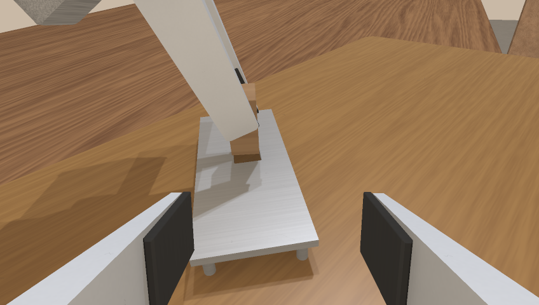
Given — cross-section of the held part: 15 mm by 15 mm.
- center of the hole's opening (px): (246, 154)
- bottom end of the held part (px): (245, 145)
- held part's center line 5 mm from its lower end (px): (244, 138)
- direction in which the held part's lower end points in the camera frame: [0.02, 0.71, 0.70]
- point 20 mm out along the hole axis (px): (243, 123)
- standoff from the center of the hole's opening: 6 mm
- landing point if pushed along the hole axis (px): (246, 154)
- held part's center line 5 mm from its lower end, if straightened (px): (244, 137)
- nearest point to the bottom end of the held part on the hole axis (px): (245, 145)
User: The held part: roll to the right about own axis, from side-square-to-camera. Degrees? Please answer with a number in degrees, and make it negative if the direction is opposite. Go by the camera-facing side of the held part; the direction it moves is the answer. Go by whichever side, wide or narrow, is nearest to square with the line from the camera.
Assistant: -4
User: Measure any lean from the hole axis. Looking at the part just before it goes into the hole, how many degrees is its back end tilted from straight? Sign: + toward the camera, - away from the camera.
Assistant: +12°
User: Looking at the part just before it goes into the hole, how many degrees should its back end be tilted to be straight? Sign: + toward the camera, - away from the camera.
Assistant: -12°
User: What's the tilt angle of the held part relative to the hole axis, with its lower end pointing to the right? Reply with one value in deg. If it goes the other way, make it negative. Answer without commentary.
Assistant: 0
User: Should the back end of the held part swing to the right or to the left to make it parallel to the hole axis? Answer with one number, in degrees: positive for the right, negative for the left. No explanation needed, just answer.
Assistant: 0
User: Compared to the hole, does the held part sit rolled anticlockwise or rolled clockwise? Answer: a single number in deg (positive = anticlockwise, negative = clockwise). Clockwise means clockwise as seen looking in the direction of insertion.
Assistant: -6
